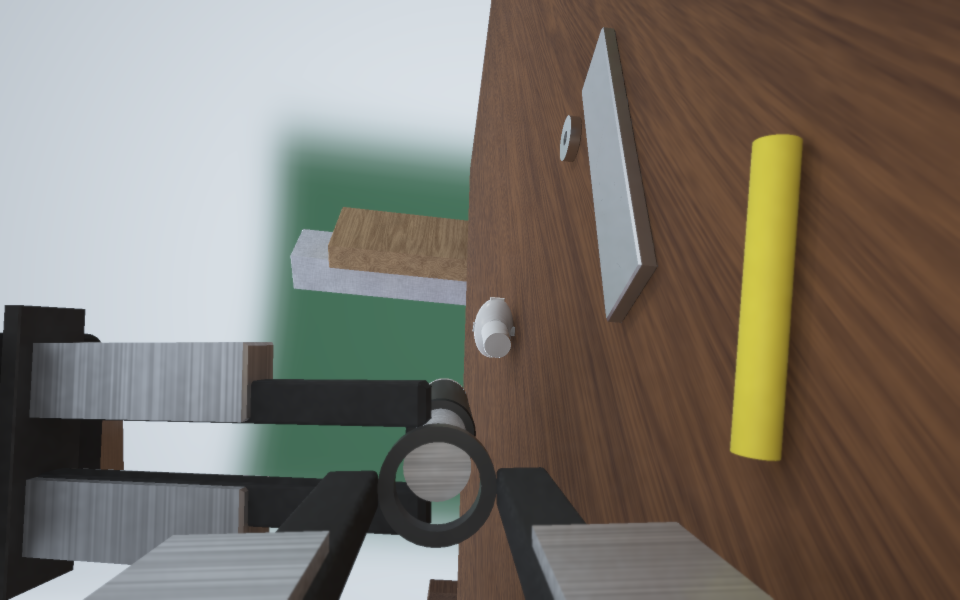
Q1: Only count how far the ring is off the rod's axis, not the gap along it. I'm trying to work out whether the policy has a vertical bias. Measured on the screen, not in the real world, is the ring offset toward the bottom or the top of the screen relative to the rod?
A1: Bottom
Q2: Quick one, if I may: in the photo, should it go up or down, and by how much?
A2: Up, 2.7 mm
